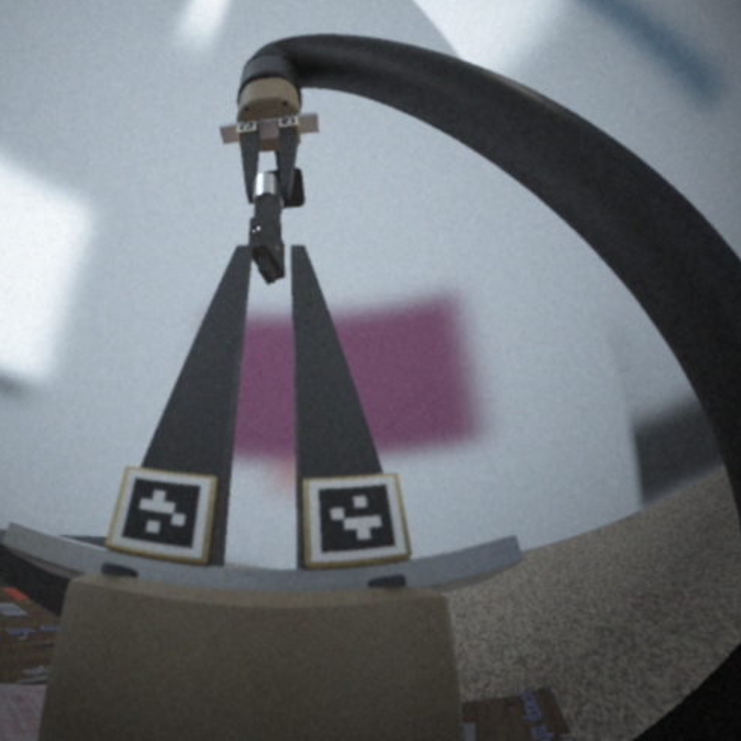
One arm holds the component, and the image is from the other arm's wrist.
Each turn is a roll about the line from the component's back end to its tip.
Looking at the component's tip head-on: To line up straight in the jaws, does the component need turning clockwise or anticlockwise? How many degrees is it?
15.9° clockwise

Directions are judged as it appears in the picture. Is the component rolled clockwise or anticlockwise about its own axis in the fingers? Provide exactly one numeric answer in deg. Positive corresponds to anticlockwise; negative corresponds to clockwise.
15.9

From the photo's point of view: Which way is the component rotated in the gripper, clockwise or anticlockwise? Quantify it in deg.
15.9° anticlockwise

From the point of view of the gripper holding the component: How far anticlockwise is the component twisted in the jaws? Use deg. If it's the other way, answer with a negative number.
-15.9
